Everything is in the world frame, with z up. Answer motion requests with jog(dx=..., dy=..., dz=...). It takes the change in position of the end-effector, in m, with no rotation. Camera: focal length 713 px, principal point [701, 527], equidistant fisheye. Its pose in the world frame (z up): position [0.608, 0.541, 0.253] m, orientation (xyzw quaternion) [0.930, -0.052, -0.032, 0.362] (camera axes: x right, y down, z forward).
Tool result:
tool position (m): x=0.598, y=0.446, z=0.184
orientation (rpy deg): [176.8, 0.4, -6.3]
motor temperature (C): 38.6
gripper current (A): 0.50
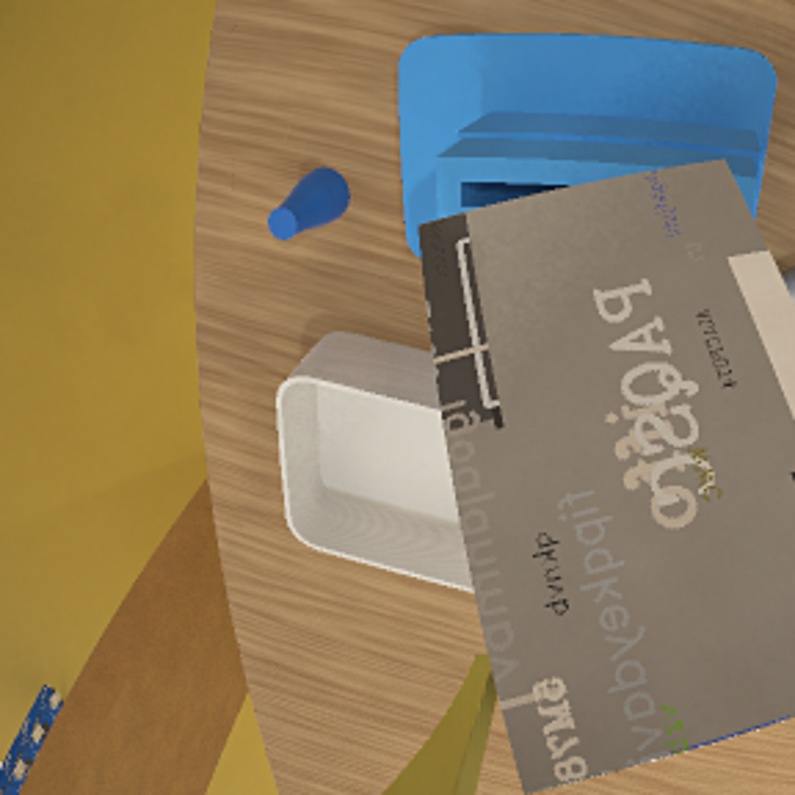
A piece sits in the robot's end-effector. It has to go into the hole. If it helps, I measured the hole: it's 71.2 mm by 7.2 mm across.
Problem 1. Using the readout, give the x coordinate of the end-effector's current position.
0.598 m
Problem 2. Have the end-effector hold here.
jog(dx=0.000, dy=0.000, dz=0.000)
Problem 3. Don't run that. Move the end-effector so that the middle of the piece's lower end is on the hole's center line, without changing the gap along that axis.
jog(dx=-0.002, dy=-0.009, dz=0.000)
